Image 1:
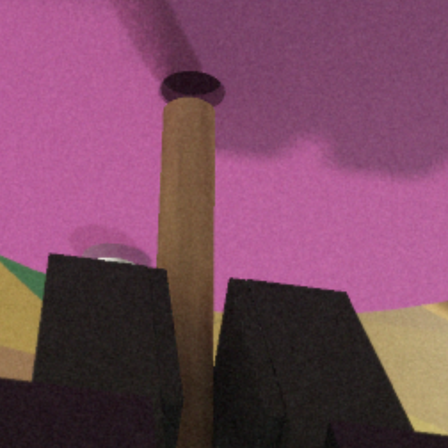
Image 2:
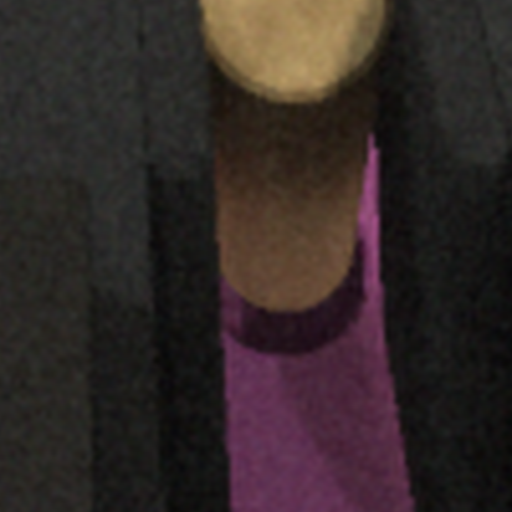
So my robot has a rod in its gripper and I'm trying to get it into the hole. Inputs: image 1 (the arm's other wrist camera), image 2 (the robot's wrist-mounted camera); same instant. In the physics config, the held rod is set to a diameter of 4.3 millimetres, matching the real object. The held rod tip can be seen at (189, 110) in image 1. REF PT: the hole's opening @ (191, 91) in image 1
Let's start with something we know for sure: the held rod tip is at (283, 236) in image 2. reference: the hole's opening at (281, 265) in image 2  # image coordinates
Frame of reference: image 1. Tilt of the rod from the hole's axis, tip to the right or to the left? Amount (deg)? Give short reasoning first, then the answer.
Tip at (189, 110)
20 mm back along its center line: (183, 341)
If it were straight, that would be at (178, 340)
The difference has a component of 5.3 px to the right
At about 14.18 px/mm, that's 5.3 / 14.18 = 0.4 mm
Its back end leans asin(0.4 / 20) = 1° that way, so its tip points to the left
So: Left, 1°

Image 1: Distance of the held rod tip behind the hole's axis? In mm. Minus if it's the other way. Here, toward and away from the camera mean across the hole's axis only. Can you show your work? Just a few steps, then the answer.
Tip at (189, 110), hole at (191, 91)
Gap along the axis ≈ 1.6 mm
Pushed straight in, it lands at (189, 95)
Its miss has a component of 4.3 px away from the viewer
Scale that way ≈ 7.21 px/mm
Offset = 4.3 / 7.21 = 0.6 mm
So: 0.6

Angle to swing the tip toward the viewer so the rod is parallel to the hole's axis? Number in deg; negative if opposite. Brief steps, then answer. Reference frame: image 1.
If it were straight, the rod would be seen about 54° from end-on
It's seen about 55° from end-on
Its back end leans 55 - 54 = 1° away from the viewer, so its tip points toward the viewer
So: -1
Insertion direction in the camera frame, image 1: [0.09, -0.77, 0.64]
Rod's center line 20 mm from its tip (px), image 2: (288, 109)
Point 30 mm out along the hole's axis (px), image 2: (316, 65)
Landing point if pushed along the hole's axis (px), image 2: (281, 244)
